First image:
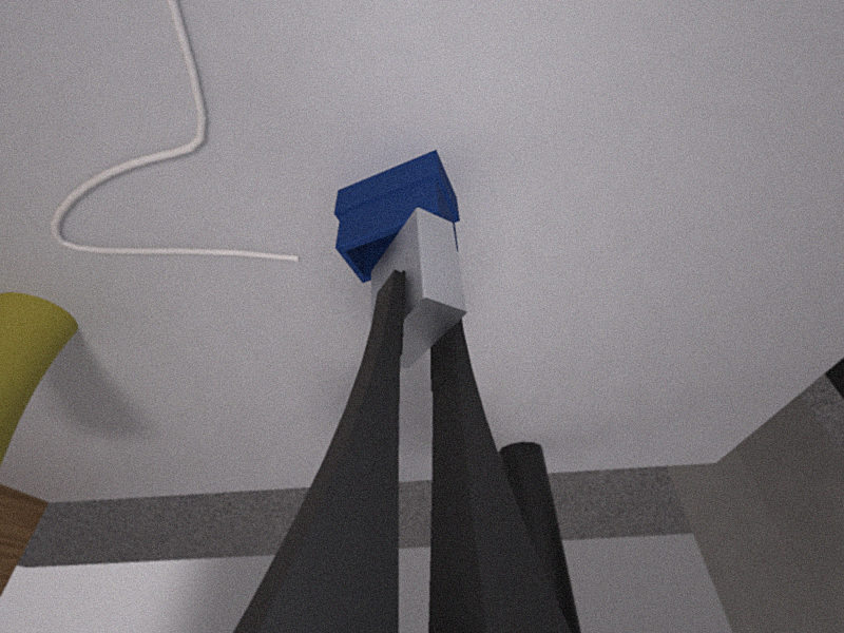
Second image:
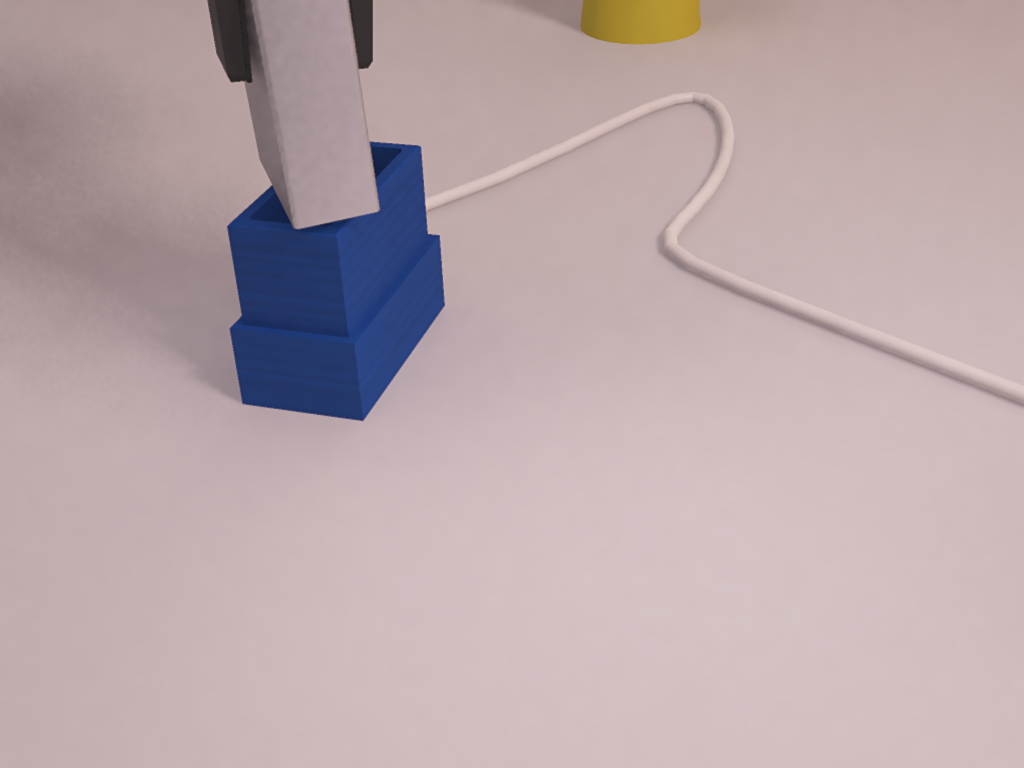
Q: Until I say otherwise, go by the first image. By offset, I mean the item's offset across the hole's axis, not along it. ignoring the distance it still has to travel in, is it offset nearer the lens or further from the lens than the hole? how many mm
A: nearer the lens, 2.4 mm
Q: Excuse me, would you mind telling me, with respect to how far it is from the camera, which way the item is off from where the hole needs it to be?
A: Too near the camera
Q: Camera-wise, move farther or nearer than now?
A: Farther
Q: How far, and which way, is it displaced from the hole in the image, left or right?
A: 5.1 mm right
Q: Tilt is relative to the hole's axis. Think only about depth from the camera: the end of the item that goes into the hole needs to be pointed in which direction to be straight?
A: Away from the camera
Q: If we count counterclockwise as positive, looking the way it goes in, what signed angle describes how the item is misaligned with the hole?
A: 35.8°
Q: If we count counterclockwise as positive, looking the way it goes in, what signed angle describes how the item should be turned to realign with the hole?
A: -35.8°
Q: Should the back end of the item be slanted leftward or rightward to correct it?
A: It should be slanted leftward.
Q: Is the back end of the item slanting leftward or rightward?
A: It slants rightward.
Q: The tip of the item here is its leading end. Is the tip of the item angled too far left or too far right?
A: Too far left
